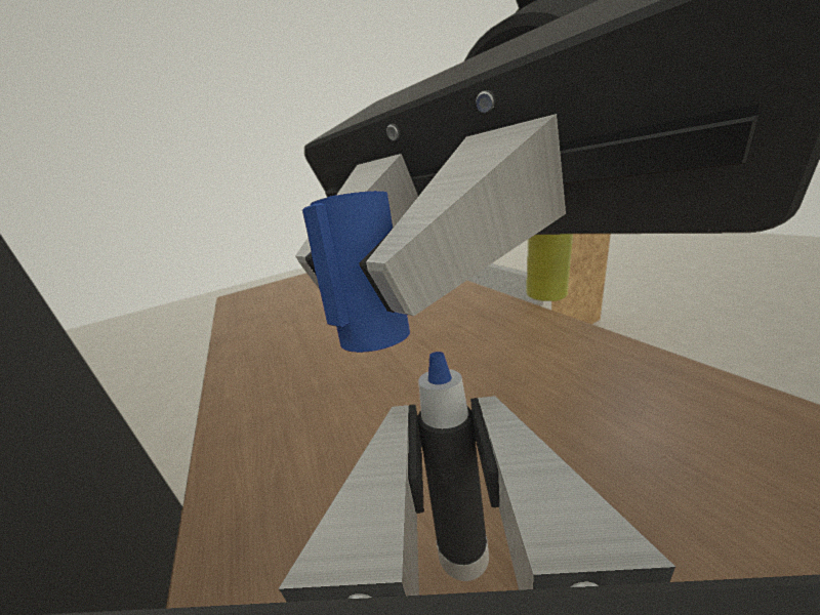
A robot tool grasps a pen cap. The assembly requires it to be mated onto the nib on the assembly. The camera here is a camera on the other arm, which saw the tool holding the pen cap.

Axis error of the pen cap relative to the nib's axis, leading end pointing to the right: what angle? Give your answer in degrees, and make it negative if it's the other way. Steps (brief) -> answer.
Leading end at (375, 338)
30 mm back along its center line: (354, 226)
If it were straight, that would be at (355, 225)
The difference has a component of 1.3 px to the left
At about 3.99 px/mm, that's 1.3 / 3.99 = 0.3 mm
Its back end leans asin(0.3 / 30) = 1° that way, so its leading end points to the right
Final answer: 1
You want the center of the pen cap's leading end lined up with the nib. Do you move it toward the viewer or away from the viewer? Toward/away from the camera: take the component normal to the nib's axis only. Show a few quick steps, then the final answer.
Leading end at (375, 338), nib at (436, 354)
Gap along the axis ≈ 12.3 mm
Pushed straight on, it lands at (382, 379)
Its miss has a component of 16.4 px toward the viewer
Scale that way ≈ 1.45 px/mm
Offset = 16.4 / 1.45 = 11.3 mm
Final answer: Away
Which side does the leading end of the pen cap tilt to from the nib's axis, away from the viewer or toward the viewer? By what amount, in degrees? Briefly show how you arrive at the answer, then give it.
Leading end at (375, 338)
30 mm back along its center line: (354, 226)
If it were straight, that would be at (355, 225)
The difference has a component of 0.0 px toward the viewer
At about 0.49 px/mm, that's 0.0 / 0.49 = 0.0 mm
Its back end leans asin(0.0 / 30) = 0° that way
Final answer: 0°
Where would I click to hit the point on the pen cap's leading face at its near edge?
(373, 351)
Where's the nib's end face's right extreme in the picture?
(443, 353)
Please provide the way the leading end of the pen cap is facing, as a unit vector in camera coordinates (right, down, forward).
[0.16, 0.97, 0.21]
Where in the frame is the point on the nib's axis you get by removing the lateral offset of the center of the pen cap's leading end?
(431, 317)
